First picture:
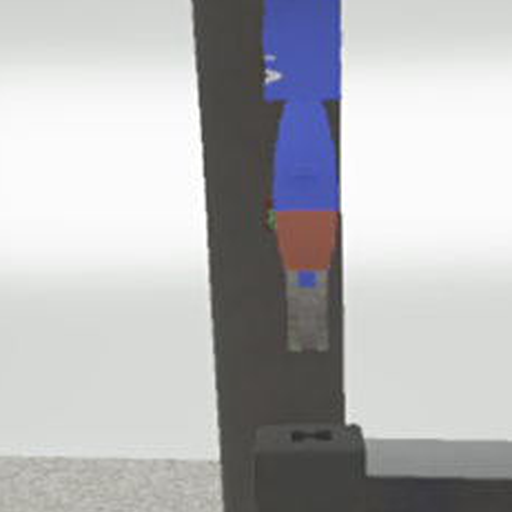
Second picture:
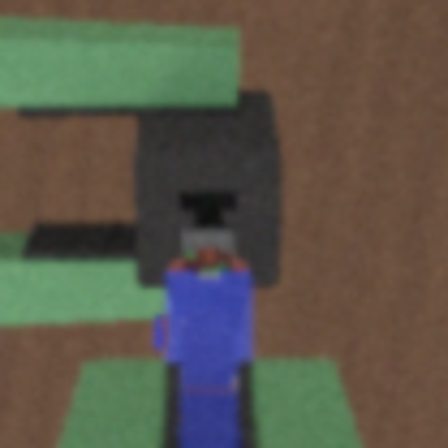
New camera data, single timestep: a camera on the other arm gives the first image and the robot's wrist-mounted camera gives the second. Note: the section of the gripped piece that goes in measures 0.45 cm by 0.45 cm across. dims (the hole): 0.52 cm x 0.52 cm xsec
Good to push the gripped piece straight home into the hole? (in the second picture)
Yes. It's lined up and straight, so guide it straight in.
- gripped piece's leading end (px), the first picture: (308, 347)
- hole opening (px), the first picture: (309, 436)
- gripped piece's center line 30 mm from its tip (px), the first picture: (303, 74)
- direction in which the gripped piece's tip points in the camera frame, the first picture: [0.02, 0.95, 0.30]
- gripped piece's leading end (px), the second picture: (208, 254)
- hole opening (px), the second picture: (208, 219)
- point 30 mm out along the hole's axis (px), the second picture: (208, 328)
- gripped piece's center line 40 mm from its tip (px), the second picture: (209, 429)
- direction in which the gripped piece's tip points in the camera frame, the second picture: [0.01, -0.33, 0.94]
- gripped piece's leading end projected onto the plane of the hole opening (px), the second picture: (208, 219)
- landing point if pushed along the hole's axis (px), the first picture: (309, 436)
